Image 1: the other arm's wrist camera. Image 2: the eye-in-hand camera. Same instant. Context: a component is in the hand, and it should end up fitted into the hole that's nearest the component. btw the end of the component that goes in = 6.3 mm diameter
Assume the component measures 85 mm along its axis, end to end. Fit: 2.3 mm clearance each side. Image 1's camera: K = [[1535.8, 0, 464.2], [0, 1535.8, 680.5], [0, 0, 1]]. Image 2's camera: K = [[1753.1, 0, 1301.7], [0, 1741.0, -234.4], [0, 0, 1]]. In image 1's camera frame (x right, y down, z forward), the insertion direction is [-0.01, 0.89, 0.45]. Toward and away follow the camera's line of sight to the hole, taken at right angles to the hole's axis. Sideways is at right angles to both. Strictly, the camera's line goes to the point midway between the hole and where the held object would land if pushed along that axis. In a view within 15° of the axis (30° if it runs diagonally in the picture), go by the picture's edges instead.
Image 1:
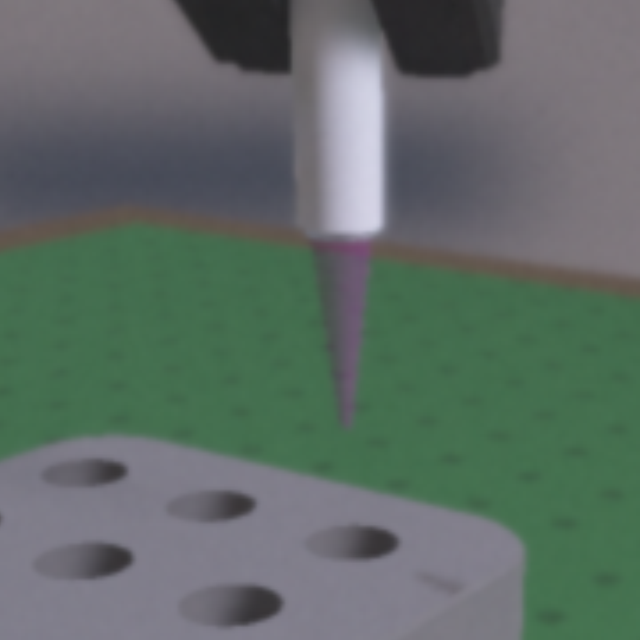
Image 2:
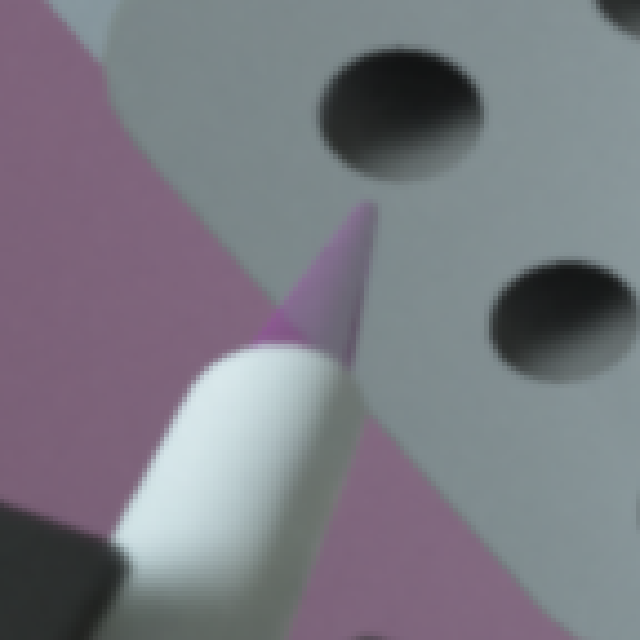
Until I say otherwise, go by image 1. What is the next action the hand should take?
It's lined up and straight, so push it straight in.

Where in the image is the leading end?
[345, 427]

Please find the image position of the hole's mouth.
[352, 542]

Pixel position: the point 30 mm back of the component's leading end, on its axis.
[338, 137]

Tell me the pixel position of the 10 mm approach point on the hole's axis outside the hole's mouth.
[350, 458]

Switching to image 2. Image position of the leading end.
[368, 208]

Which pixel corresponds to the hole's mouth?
[402, 115]

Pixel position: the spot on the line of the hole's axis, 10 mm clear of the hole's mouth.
[370, 186]

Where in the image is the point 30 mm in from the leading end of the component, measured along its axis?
[227, 525]

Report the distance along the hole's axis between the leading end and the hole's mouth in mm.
13.7 mm

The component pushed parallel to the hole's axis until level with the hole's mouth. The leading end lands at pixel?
[412, 109]

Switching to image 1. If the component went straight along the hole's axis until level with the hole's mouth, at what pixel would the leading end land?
[348, 544]
